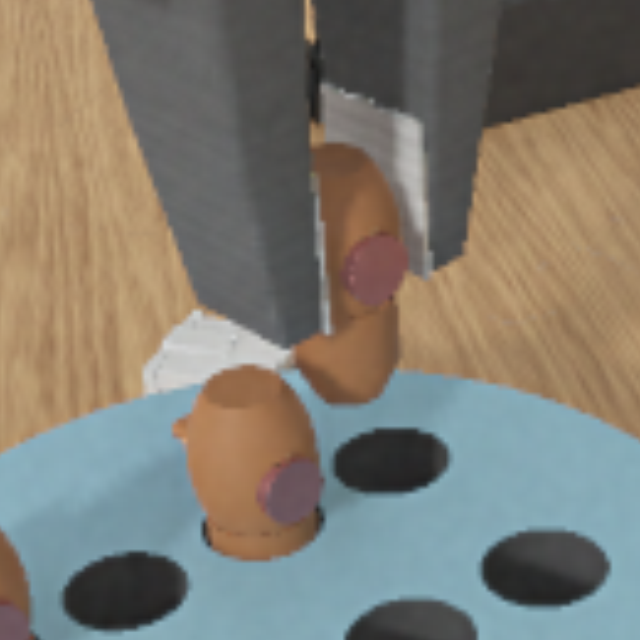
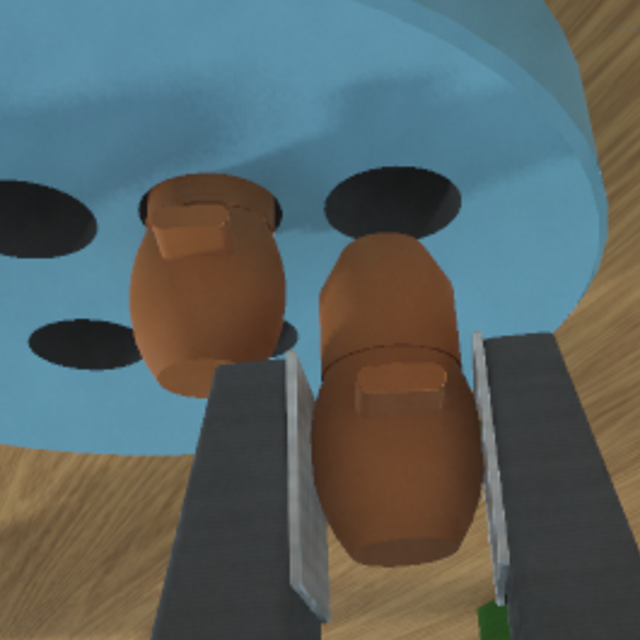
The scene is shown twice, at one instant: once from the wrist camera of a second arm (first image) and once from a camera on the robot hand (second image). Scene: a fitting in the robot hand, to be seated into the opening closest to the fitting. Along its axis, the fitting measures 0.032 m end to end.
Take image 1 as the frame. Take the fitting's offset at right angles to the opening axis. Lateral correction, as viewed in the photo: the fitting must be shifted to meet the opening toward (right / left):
Right
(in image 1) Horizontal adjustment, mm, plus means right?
4.5 mm
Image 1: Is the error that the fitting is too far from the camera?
Yes
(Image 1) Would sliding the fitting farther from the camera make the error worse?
Yes
